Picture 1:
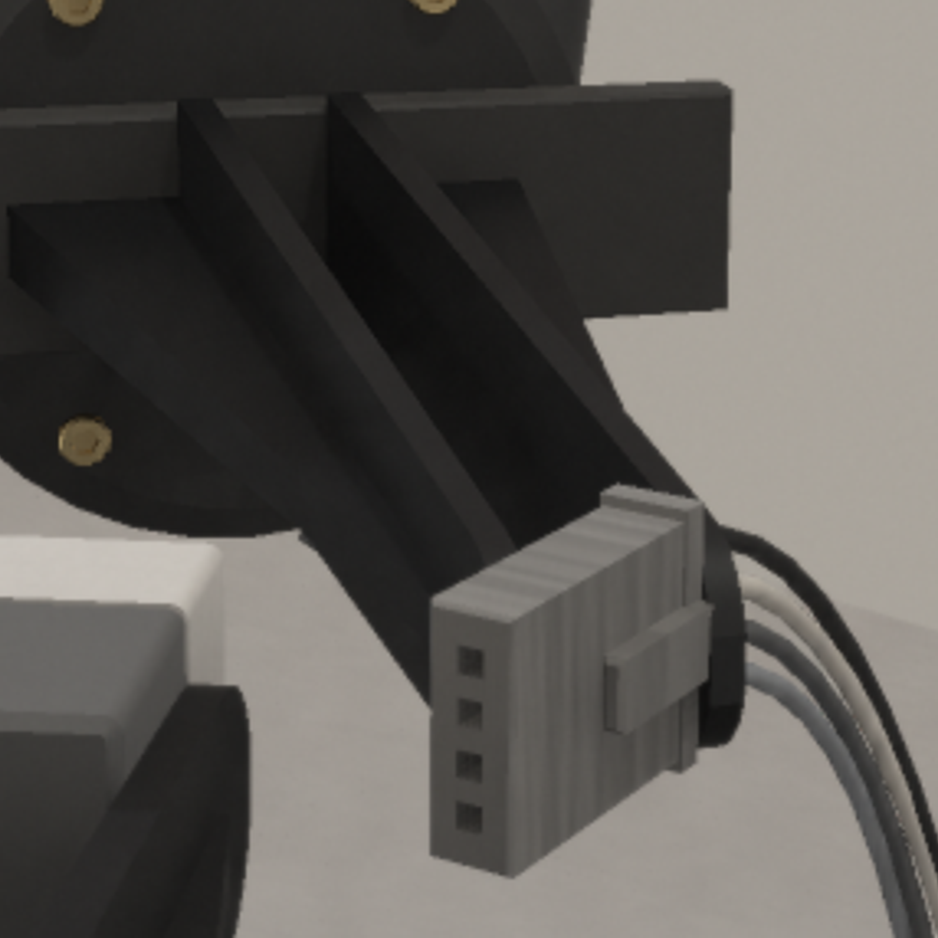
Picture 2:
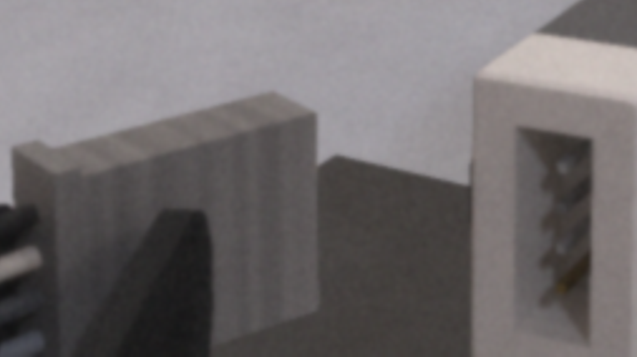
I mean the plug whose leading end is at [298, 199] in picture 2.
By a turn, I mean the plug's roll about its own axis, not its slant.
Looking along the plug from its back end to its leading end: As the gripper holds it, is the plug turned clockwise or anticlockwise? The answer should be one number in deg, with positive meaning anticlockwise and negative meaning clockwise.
0
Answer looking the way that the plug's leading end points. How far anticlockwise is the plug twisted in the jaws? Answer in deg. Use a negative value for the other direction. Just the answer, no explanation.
0
